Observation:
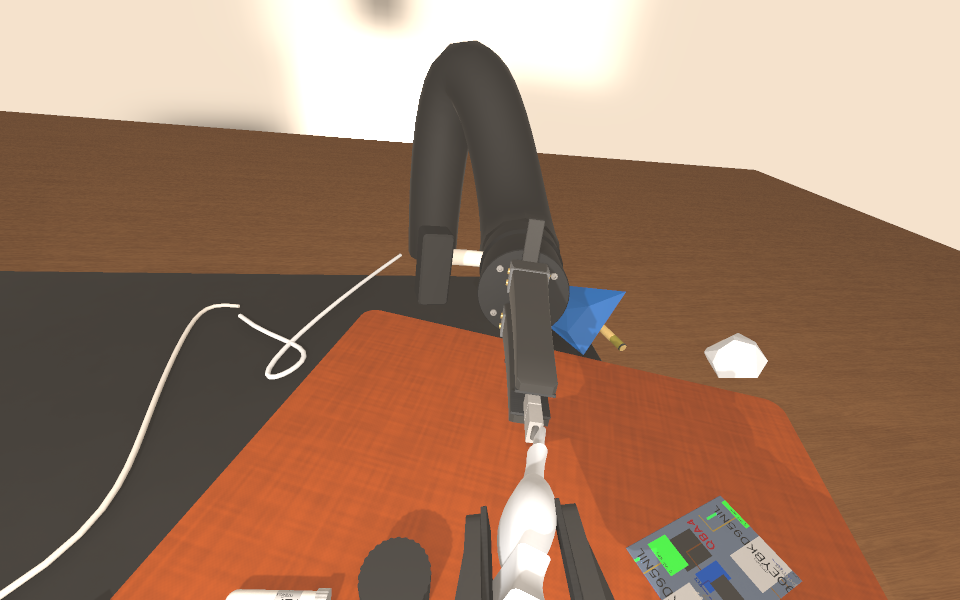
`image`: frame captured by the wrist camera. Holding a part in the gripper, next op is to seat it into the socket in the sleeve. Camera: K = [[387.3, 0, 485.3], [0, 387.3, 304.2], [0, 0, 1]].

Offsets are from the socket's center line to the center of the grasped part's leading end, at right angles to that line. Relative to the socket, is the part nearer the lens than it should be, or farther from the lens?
Nearer

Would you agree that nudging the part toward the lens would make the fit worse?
Yes

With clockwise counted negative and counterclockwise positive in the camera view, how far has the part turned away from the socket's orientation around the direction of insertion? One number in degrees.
-14.8°

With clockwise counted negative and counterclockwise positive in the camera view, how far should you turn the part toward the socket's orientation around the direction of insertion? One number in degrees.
+14.8°

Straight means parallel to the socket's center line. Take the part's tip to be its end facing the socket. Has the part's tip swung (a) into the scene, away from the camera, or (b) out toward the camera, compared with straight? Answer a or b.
a

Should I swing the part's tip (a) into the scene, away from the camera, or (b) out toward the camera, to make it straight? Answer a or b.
b

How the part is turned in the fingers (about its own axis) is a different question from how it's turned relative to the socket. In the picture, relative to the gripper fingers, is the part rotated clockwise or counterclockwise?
It's rotated clockwise.

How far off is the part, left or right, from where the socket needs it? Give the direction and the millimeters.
2.0 mm right

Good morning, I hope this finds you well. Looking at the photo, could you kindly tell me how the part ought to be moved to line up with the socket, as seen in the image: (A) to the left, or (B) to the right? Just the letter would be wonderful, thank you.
A

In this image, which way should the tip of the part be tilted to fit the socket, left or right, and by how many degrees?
Left, 9.3 degrees
